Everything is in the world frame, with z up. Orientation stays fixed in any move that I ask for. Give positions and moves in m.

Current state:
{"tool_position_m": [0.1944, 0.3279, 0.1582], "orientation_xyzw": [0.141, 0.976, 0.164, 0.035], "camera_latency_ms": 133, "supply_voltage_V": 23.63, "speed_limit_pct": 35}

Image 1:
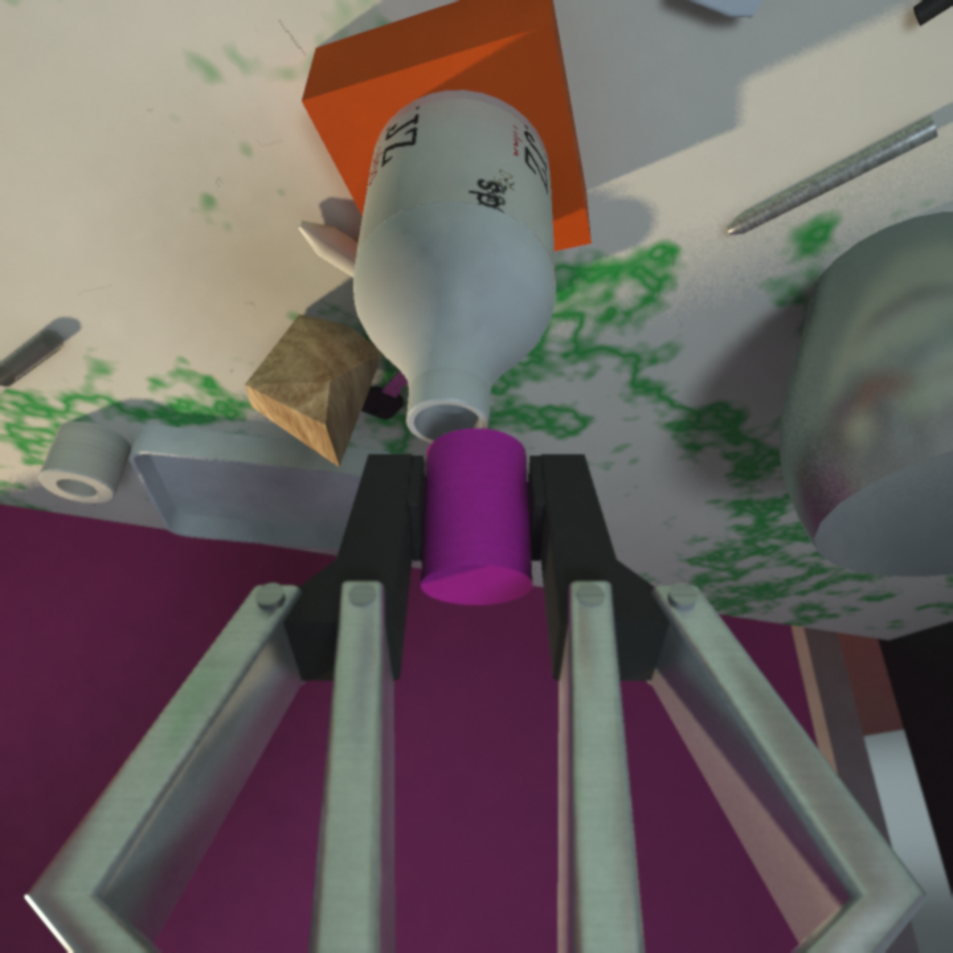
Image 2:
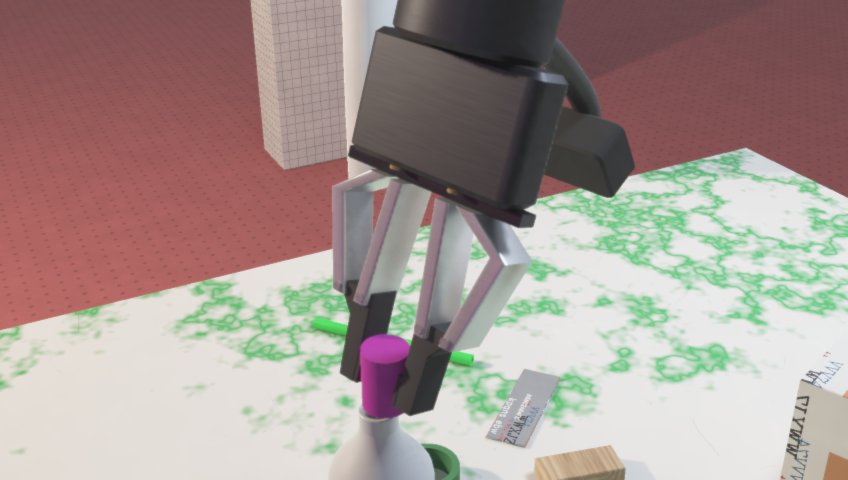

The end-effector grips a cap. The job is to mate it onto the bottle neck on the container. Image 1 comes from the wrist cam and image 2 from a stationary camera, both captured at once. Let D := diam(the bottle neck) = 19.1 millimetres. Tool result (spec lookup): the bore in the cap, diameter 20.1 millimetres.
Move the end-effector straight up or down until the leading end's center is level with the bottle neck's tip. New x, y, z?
[0.1944, 0.3279, 0.1506]
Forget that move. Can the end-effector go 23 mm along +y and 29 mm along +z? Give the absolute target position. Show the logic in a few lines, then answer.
Now at [0.1944, 0.3279, 0.1582]
Move by [0.0000, 0.0230, 0.0290]
x: 0.1944 + 0.0000 = 0.1944
y: 0.3279 + 0.0230 = 0.3509
z: 0.1582 + 0.0290 = 0.1872
Final answer: [0.1944, 0.3509, 0.1872]
